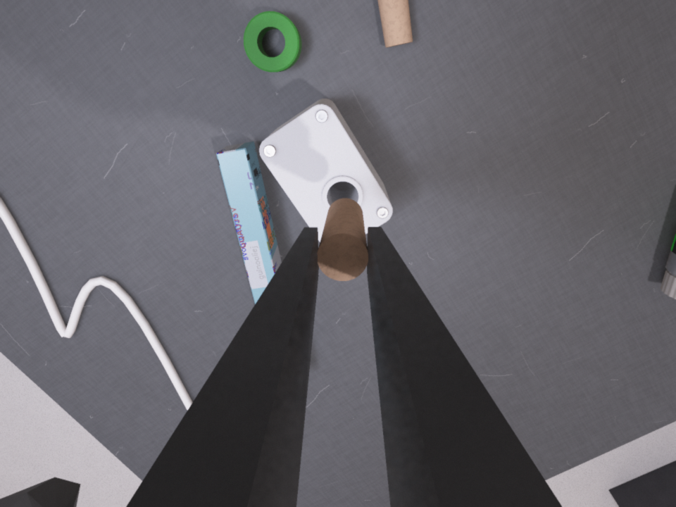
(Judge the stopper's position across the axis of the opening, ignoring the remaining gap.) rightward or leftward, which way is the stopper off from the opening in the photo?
rightward
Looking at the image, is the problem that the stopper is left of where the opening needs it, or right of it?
It's right of it.
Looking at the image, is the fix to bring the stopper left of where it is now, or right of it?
The fix is to bring it left.
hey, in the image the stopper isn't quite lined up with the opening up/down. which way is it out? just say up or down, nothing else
up
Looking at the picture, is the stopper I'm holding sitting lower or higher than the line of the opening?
higher
